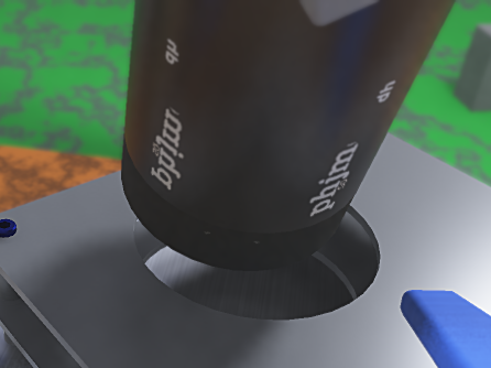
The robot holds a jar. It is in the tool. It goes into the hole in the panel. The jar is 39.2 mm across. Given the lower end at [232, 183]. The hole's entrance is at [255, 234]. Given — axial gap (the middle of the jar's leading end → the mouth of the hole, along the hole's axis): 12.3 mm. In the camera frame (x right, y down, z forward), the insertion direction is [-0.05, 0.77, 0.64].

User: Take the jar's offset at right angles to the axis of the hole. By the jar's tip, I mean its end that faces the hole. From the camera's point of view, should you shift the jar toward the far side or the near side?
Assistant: The far side
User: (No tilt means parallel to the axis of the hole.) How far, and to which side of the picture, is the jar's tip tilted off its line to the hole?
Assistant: 6° to the left
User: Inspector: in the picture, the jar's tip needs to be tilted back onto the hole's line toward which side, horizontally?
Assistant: Right
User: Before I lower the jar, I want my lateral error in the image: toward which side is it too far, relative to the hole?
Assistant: The left.
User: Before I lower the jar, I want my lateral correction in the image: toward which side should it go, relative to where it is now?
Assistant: The right.
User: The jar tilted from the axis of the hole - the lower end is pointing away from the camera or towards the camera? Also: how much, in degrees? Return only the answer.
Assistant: away, 16°
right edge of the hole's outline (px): [379, 253]
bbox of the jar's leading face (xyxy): [131, 112, 330, 266]
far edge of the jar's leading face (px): [246, 114]
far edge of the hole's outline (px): [264, 170]
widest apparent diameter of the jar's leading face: 202 px
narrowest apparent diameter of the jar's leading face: 151 px
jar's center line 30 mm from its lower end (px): [272, 44]
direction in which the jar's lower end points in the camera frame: [-0.09, 0.56, 0.83]
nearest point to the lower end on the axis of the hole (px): [265, 179]
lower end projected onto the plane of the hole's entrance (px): [224, 238]
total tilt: 17°
